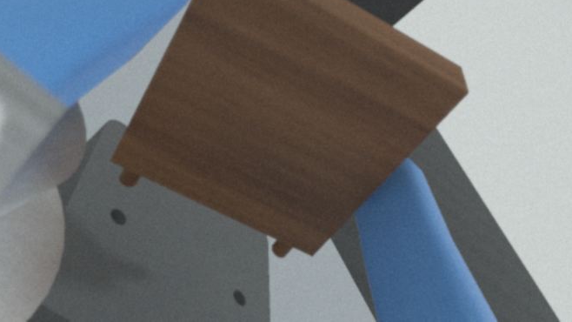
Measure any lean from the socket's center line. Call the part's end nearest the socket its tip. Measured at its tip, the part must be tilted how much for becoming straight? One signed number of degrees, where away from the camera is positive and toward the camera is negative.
-17°
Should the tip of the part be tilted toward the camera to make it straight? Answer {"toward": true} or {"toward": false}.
{"toward": true}
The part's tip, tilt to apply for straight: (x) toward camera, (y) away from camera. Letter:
x
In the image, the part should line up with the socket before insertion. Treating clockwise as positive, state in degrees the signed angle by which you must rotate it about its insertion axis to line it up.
-4°
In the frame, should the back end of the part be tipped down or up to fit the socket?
down
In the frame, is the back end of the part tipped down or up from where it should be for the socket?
up
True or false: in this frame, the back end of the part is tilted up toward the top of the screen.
True
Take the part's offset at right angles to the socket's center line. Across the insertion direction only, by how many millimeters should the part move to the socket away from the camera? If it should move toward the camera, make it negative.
+4.3 mm
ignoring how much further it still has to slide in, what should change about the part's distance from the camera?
make it farther
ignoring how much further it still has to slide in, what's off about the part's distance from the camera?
it's too close
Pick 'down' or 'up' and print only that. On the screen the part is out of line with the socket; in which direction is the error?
up
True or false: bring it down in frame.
True
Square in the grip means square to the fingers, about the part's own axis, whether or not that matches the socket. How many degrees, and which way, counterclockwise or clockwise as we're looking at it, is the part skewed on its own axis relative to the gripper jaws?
2 degrees counterclockwise
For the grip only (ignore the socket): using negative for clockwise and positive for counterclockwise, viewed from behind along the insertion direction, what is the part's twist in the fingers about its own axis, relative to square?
2°
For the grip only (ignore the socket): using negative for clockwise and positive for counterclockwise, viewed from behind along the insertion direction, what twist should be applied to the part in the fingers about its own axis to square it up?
-2°
